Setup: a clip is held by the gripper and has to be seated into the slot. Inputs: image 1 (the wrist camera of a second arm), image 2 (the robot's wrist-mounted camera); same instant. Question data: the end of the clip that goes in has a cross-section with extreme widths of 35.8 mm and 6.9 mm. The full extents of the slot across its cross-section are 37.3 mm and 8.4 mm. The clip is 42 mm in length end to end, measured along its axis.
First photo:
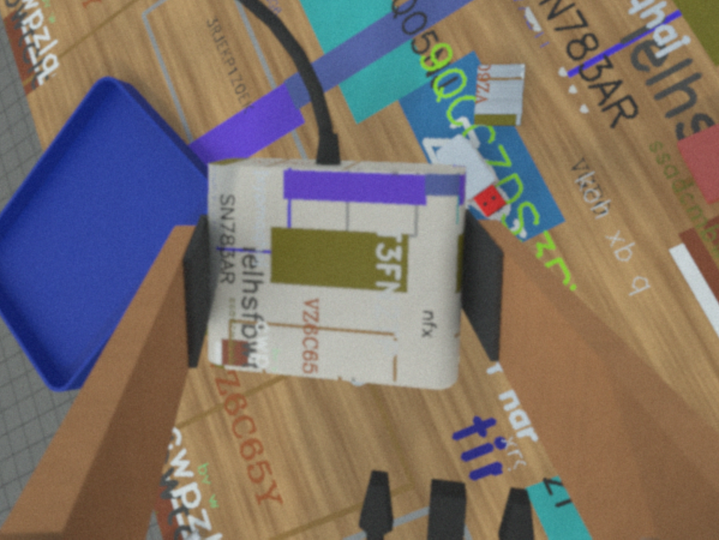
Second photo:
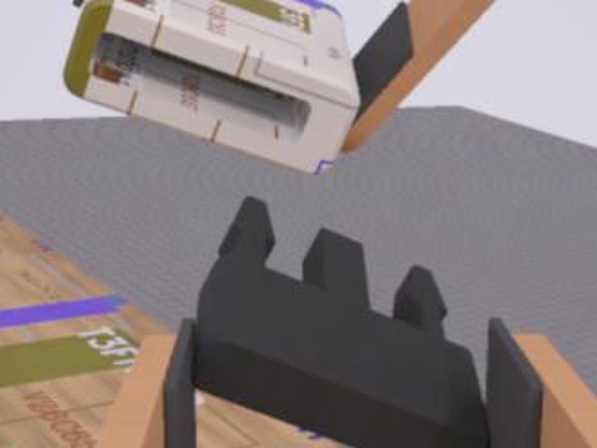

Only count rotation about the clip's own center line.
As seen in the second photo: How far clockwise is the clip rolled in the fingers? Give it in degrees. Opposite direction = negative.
25
